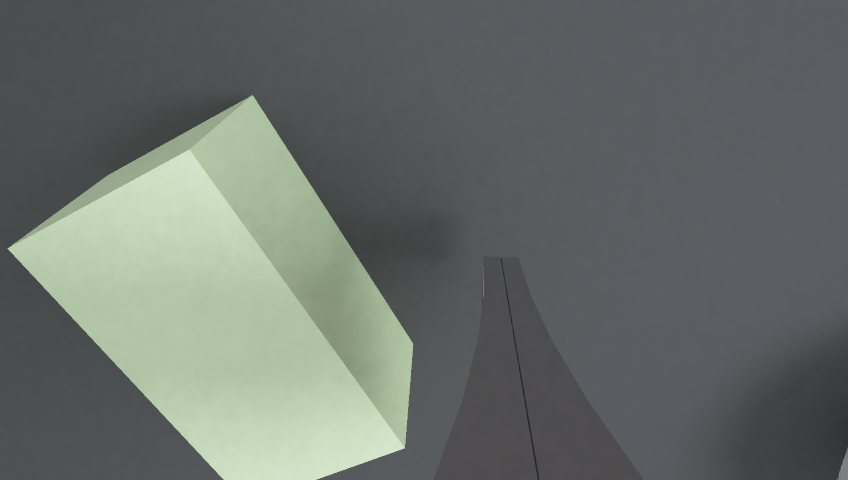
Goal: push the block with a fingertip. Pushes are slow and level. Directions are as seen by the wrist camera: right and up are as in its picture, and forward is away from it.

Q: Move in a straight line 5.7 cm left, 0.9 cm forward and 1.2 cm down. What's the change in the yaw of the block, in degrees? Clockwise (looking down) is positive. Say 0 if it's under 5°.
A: 32

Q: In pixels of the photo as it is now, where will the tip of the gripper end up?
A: (218, 342)
